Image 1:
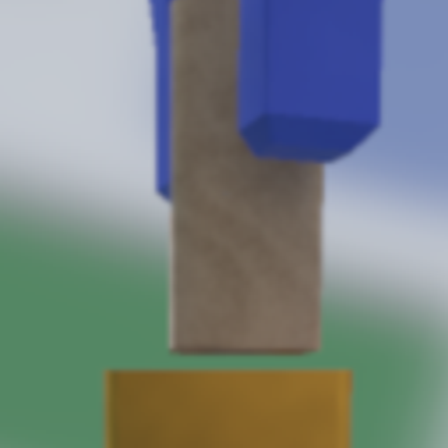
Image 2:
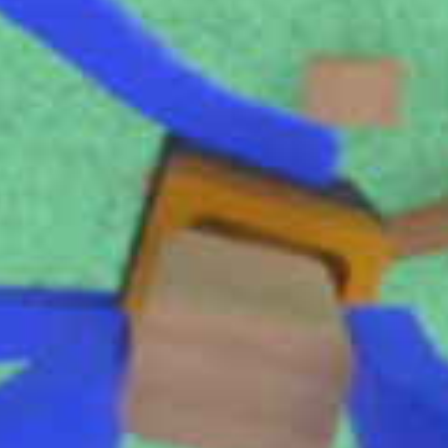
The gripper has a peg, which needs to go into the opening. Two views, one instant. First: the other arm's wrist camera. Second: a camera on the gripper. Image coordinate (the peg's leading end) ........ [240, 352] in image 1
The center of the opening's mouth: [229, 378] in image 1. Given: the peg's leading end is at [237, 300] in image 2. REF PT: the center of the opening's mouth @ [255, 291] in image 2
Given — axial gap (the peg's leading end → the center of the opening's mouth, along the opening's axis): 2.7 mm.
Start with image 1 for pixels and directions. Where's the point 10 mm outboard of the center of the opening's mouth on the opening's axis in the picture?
[229, 286]

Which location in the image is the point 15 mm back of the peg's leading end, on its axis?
[241, 209]

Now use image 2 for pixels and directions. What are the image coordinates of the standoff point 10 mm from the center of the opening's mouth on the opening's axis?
[259, 312]

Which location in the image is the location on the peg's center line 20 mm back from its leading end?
[237, 348]

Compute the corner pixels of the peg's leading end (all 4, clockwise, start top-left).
[167, 224], [335, 264], [305, 373], [141, 335]

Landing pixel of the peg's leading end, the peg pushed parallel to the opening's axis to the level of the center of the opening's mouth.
[236, 294]

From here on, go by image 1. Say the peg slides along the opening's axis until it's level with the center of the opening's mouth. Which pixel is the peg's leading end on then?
[240, 377]

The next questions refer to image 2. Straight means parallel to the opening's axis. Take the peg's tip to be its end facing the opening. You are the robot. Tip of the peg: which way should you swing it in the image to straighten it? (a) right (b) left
b

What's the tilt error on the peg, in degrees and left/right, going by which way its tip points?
2° right

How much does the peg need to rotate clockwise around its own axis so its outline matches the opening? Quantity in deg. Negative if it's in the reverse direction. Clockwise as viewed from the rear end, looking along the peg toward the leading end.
+4

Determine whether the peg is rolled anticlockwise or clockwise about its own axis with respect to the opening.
anticlockwise

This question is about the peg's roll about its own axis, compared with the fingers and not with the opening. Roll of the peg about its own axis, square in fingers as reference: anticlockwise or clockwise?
clockwise

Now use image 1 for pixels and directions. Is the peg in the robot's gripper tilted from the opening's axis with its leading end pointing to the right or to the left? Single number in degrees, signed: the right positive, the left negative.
-1
